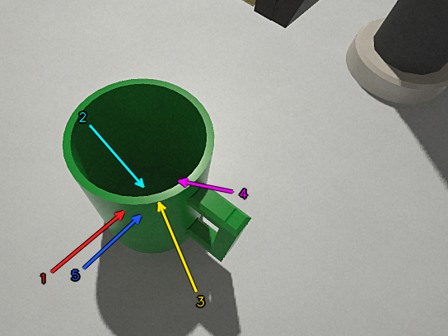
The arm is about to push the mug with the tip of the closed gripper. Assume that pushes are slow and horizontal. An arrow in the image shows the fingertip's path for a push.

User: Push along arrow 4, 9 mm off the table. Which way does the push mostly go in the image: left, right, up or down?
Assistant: left

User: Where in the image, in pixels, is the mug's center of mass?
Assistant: (156, 188)

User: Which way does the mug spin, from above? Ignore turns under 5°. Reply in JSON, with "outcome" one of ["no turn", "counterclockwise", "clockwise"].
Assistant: {"outcome": "counterclockwise"}
